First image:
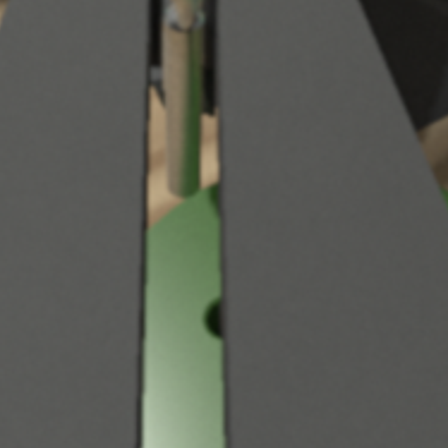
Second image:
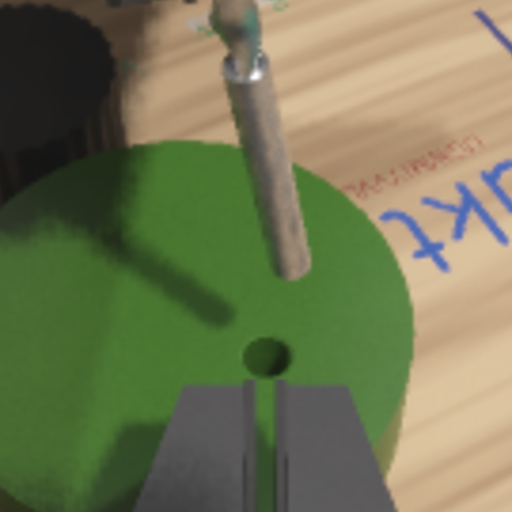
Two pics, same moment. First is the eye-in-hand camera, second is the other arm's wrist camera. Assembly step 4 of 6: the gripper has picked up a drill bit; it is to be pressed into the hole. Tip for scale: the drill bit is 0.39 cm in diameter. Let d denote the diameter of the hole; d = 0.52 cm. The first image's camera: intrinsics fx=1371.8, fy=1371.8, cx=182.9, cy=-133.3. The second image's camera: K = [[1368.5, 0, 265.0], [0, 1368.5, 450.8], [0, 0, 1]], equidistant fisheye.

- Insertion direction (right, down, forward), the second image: [0.00, 0.48, 0.88]
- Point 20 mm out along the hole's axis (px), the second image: (265, 243)
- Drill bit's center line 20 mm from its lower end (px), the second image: (259, 125)

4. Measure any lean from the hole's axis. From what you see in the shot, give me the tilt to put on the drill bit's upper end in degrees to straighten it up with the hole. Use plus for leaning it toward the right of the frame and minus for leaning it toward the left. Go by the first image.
-8°
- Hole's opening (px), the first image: (227, 317)
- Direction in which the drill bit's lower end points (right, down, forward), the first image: [0.00, 0.75, 0.66]
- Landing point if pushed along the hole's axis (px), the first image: (209, 290)
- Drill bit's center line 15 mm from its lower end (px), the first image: (183, 98)
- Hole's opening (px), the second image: (266, 355)
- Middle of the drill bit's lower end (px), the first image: (183, 185)

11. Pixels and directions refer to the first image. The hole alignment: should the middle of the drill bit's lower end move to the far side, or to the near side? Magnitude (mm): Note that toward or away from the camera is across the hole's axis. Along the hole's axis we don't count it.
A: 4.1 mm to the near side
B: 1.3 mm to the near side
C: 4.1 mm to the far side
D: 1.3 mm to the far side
A

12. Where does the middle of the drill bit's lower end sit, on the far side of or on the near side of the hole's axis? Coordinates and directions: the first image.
Far side
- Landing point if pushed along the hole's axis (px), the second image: (288, 384)
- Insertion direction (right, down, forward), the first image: [0.14, 0.74, 0.66]
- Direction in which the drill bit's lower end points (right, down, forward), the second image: [0.15, 0.47, 0.87]
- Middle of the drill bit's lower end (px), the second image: (291, 265)
